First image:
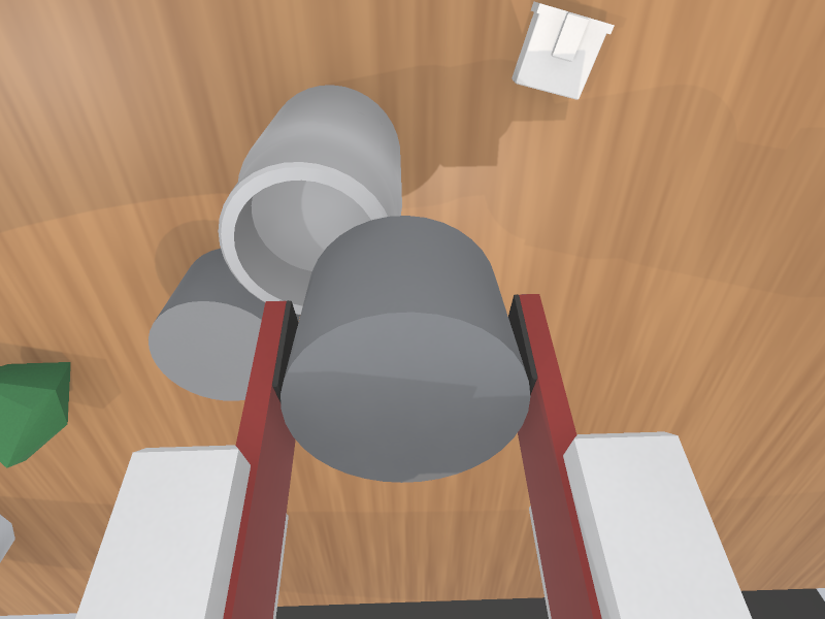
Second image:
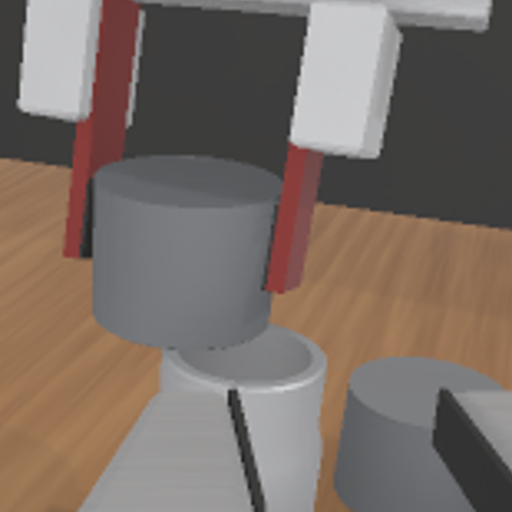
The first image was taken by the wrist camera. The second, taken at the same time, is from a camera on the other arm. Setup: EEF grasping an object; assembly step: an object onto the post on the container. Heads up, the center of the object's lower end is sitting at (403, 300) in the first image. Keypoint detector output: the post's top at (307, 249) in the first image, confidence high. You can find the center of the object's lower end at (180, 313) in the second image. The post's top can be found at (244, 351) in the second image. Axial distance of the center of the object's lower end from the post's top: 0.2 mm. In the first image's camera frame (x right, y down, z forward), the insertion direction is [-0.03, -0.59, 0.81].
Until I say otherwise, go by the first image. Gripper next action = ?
Move the object 20.5 mm left and 9.7 mm toward the camera. Then slide it straight on.
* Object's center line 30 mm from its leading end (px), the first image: (406, 408)
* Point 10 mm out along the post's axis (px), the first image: (299, 276)
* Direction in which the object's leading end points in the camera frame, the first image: [-0.03, -0.59, 0.81]
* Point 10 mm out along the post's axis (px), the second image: (248, 306)
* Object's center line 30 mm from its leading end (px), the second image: (189, 181)
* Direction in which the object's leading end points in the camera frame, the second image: [-0.04, 0.87, 0.50]
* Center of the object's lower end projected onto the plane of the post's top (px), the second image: (180, 313)
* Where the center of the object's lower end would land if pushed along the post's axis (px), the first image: (403, 300)
